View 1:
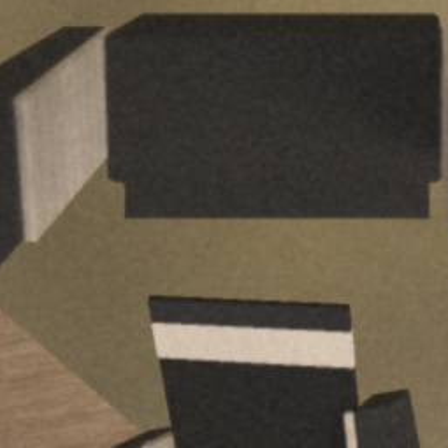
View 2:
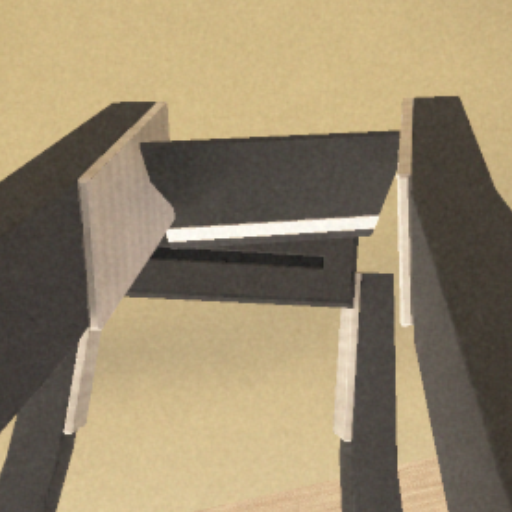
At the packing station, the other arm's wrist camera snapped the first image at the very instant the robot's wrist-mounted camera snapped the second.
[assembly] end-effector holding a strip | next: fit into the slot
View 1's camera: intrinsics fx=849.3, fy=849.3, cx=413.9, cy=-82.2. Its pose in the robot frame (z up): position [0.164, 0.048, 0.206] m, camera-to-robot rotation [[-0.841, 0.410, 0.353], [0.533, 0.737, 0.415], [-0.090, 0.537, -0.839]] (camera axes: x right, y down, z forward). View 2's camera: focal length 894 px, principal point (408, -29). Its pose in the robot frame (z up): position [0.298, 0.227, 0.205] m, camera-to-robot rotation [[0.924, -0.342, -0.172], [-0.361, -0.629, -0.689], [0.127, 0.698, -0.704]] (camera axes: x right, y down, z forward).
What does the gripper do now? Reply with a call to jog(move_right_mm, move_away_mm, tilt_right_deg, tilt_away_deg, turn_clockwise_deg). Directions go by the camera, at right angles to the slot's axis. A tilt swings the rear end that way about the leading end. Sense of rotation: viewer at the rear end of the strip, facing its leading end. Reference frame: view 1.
jog(5.0, -3.6, -5, -13, 7)
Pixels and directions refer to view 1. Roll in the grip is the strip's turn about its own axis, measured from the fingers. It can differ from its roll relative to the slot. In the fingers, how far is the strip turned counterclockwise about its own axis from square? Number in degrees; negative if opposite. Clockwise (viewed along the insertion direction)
6
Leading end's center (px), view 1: (247, 301)
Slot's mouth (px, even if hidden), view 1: (283, 201)
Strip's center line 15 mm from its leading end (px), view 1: (259, 387)
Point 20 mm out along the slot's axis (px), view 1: (285, 347)
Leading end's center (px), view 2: (273, 239)
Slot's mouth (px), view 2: (231, 256)
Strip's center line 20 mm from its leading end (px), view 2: (275, 196)
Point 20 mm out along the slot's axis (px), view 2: (231, 256)
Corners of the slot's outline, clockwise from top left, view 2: (137, 245), (324, 256), (323, 267), (135, 256)
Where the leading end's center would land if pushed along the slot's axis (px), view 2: (269, 241)
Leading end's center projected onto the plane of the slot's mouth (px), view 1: (245, 193)
